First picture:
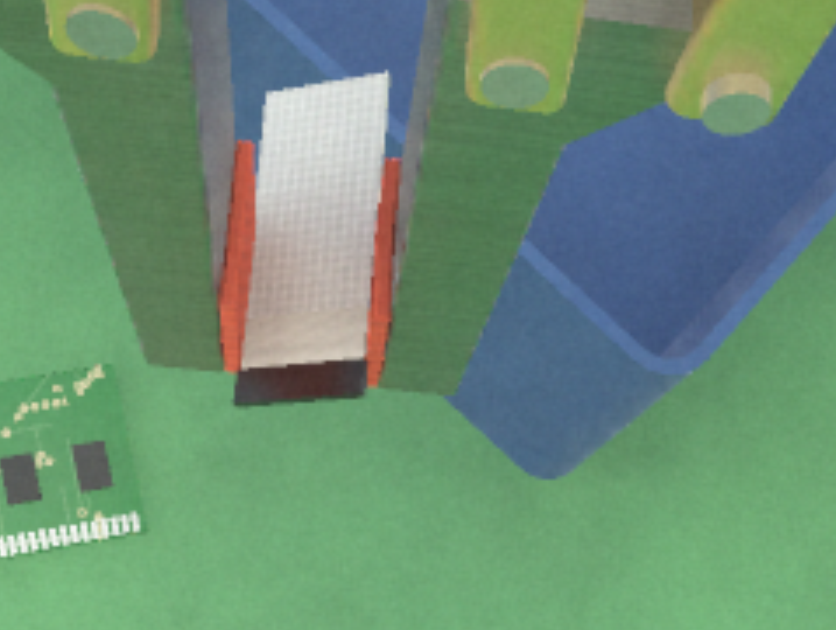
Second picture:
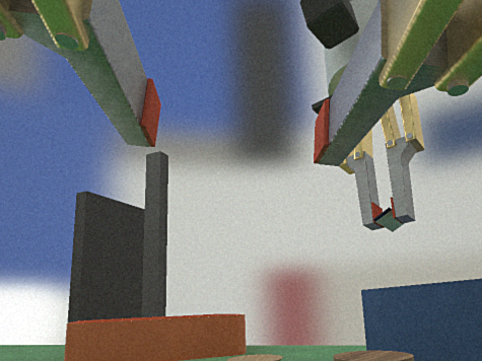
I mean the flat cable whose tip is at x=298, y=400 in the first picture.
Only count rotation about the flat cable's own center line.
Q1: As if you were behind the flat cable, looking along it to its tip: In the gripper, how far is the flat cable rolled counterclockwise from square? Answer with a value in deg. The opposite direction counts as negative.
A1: -25
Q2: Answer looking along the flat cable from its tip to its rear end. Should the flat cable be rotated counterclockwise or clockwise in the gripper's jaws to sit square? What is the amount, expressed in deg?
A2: 25 degrees clockwise
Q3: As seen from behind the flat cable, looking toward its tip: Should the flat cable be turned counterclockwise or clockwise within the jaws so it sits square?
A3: counterclockwise
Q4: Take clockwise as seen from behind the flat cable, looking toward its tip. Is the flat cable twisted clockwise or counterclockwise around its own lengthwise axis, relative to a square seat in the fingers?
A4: clockwise
